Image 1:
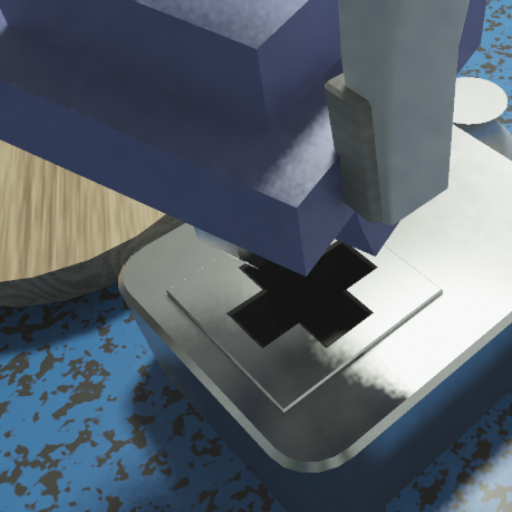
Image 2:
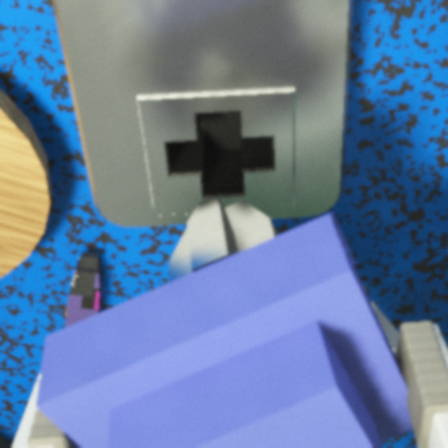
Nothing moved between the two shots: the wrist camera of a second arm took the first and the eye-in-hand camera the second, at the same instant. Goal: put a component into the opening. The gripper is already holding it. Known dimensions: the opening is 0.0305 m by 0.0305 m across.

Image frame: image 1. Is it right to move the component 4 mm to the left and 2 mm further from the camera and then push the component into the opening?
No. That move goes the wrong way. Swing the component's rear end 3° to the left and 7° further from the camera, pivoting on its tip. Roll it 20° clockwise, as seen from its rear end. Move the component 4 mm to the right and 2 mm further from the camera. Then push it straight in.

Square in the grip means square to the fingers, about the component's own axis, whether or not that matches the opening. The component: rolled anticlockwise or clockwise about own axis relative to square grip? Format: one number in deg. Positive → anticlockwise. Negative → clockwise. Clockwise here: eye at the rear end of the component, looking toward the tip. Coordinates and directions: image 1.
20

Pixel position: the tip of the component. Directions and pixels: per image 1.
(269, 236)

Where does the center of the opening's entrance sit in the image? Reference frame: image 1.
(304, 289)

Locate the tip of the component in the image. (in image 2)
(220, 217)

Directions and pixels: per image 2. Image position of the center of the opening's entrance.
(220, 156)

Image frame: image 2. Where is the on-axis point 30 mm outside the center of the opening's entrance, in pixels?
(219, 232)

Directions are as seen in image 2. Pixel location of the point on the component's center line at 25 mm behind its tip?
(232, 294)

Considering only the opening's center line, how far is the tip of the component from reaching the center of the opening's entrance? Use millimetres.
20 mm

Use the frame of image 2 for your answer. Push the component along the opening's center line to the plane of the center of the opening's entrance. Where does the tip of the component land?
(220, 168)

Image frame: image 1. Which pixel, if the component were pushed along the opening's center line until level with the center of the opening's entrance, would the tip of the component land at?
(287, 300)

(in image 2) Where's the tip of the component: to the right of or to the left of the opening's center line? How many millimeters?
0 mm

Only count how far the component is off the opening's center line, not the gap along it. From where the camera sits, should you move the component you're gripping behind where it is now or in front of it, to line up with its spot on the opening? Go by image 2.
In front

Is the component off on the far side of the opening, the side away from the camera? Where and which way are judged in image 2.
Yes
